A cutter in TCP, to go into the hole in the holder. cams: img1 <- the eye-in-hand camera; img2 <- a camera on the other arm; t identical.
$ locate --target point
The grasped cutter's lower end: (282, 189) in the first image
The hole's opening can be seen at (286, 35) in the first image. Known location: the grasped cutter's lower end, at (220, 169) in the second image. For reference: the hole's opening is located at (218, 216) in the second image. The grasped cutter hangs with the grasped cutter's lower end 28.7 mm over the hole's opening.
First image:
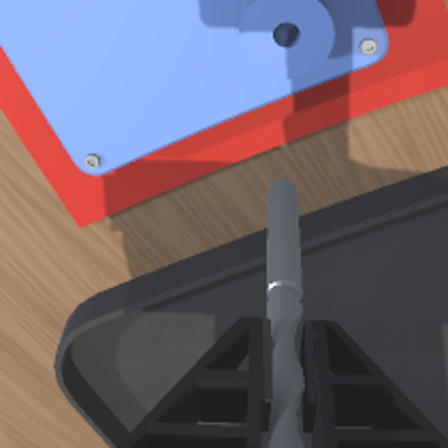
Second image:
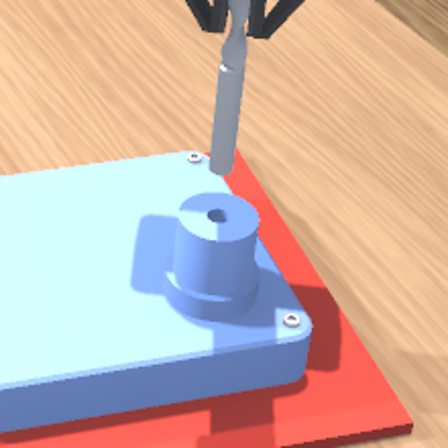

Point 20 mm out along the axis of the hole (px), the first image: (289, 63)
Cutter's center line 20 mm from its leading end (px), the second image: (228, 96)
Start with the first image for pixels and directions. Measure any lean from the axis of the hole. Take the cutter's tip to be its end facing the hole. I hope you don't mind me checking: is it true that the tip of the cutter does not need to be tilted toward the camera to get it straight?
Yes
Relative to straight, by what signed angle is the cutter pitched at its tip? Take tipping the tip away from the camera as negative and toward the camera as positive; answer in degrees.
+5°
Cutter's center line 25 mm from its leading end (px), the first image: (284, 279)
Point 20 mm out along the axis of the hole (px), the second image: (226, 148)
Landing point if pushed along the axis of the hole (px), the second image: (209, 270)
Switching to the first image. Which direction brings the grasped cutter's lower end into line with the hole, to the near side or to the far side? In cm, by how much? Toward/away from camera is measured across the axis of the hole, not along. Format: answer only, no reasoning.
2.1 cm to the near side
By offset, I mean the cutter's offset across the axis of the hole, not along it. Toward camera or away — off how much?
21 mm away from the camera.
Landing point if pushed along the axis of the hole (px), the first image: (280, 127)
